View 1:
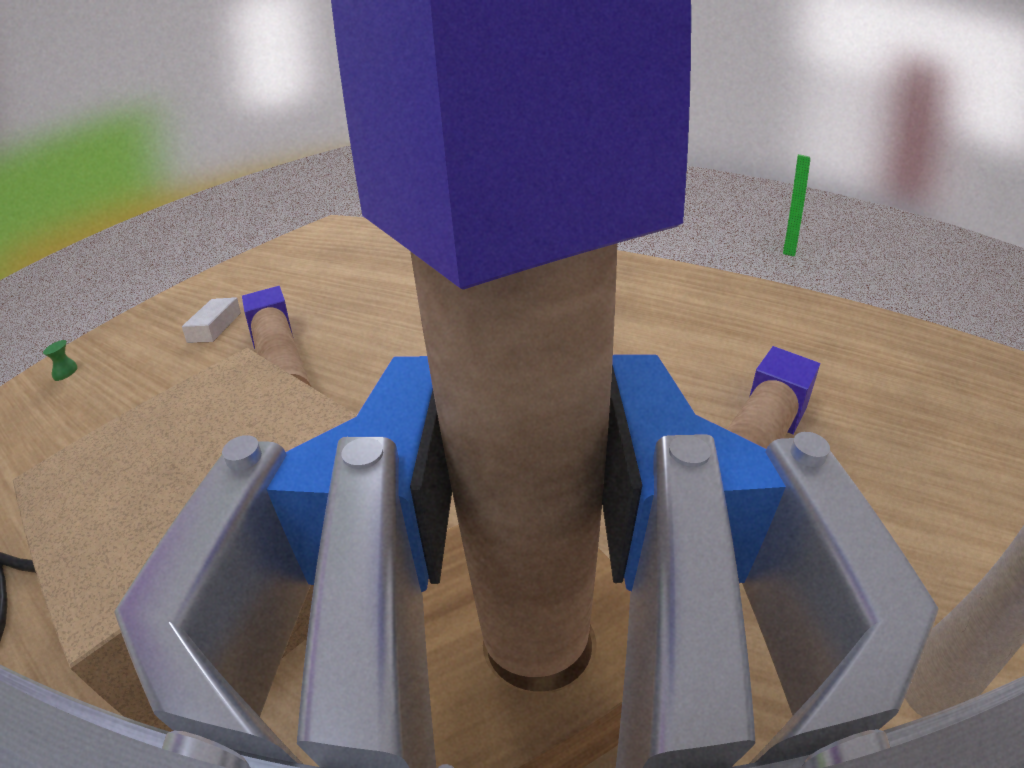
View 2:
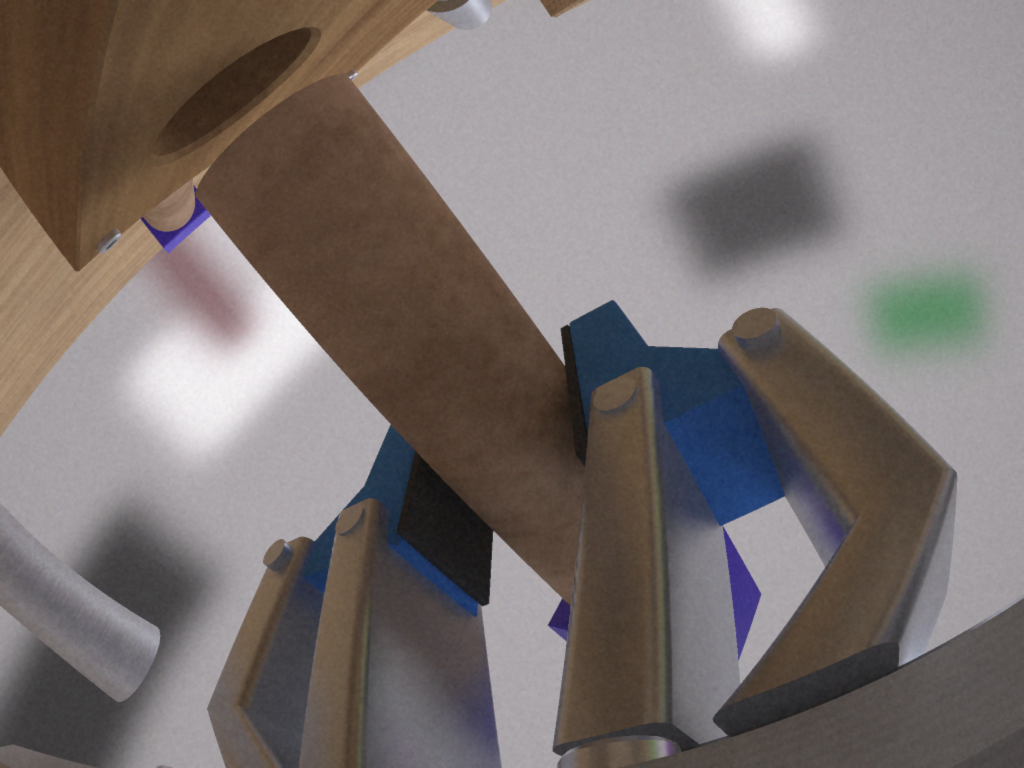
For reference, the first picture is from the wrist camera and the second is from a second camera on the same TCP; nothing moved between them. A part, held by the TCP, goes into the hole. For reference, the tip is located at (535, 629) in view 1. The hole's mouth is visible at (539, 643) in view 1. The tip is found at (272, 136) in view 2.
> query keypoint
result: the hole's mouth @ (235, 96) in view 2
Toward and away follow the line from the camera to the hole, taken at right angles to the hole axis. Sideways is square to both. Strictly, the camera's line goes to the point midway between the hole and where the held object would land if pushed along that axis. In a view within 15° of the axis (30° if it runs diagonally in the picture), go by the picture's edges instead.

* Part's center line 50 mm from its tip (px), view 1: (526, 460)
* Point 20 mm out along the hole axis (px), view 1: (541, 592)
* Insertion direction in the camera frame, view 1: [0.02, 0.84, 0.55]
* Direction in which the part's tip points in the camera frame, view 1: [0.06, 0.81, 0.59]
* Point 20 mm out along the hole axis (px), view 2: (332, 223)
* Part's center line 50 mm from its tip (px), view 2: (517, 439)
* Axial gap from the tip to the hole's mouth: 7 mm
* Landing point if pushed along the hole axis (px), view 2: (238, 91)
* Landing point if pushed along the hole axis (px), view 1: (535, 645)

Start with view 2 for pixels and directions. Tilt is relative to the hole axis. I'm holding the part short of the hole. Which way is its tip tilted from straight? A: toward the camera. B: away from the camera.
B

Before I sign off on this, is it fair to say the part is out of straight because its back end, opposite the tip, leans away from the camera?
No

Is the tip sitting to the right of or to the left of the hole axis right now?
Right

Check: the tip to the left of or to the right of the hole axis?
Right

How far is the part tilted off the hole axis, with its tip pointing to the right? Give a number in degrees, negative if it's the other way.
-1

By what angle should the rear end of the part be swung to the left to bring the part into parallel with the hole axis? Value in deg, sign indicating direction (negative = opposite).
1

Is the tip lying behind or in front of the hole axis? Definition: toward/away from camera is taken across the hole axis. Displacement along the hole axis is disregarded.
In front
